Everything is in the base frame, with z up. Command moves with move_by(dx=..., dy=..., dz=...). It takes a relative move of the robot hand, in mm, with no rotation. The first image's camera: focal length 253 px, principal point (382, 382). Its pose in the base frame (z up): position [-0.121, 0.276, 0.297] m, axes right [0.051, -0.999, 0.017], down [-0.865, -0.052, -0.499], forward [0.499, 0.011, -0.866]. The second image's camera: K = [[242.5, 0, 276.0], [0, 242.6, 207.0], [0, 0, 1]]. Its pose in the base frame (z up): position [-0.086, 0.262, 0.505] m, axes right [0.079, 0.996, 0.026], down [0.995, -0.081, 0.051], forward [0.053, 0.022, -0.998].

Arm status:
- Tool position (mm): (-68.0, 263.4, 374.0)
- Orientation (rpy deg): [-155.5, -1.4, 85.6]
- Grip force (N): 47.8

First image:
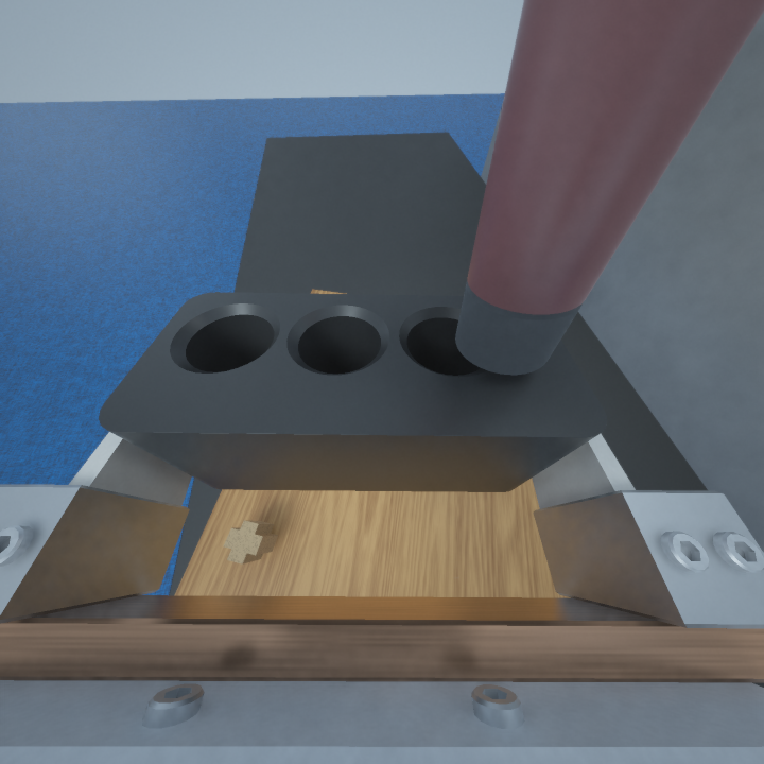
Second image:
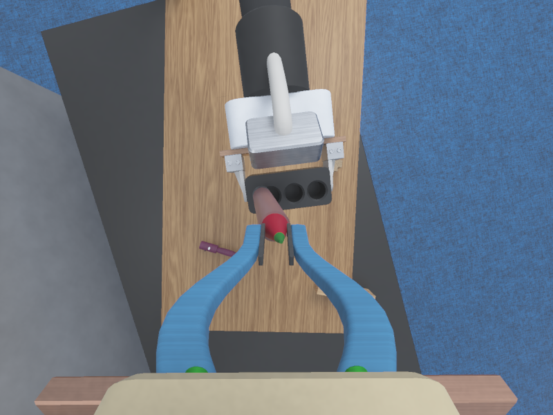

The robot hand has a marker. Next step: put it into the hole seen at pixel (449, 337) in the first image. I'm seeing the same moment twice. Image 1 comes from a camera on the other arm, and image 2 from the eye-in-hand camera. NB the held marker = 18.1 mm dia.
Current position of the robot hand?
(-68.0, 263.4, 374.0)
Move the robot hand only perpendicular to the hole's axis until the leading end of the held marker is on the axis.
move_by(dx=3.2, dy=9.7, dz=-0.5)
